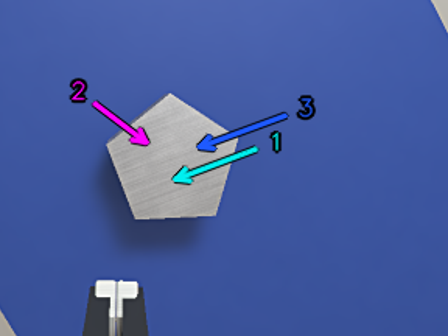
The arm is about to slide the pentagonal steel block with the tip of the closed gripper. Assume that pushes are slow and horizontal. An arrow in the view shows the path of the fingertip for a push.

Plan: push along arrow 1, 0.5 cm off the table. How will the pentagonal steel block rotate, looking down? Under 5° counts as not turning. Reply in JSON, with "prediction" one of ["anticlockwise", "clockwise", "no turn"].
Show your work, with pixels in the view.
The push goes from (255, 149) to (176, 179).
In the view, it goes mostly left.
The center of mass is at (170, 159). Projected to the push's height, it's at (167, 156).
The push's line passes below the center of mass.
Pushing left, below the center of mass, turns it clockwise.
Answer: {"prediction": "clockwise"}
